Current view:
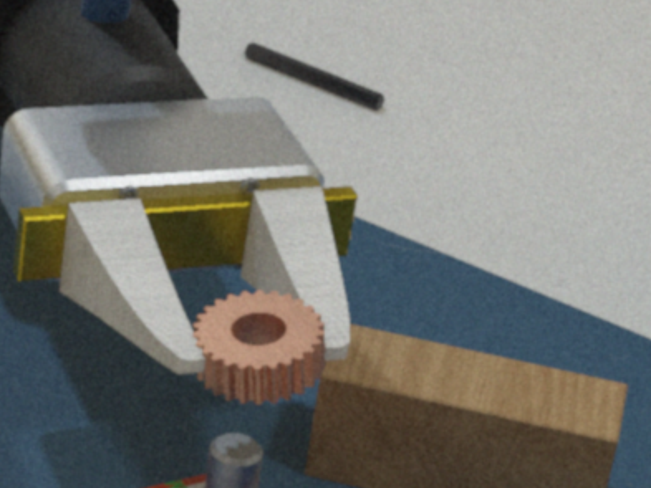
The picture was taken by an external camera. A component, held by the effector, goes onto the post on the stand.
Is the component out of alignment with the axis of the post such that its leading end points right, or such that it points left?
right
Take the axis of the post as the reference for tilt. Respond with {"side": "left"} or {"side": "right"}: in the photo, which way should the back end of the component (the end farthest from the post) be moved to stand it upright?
{"side": "right"}
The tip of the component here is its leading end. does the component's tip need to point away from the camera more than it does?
no
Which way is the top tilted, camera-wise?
Toward the camera.
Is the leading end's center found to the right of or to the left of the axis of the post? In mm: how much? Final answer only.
right, 2.9 mm
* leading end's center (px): (259, 364)
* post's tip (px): (236, 446)
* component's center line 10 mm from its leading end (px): (258, 331)
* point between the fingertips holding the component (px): (265, 359)
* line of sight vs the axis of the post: 54°
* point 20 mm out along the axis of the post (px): (245, 381)
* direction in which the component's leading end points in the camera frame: [0.05, 0.81, 0.58]
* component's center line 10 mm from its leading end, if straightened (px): (264, 330)
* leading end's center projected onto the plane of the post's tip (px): (248, 448)
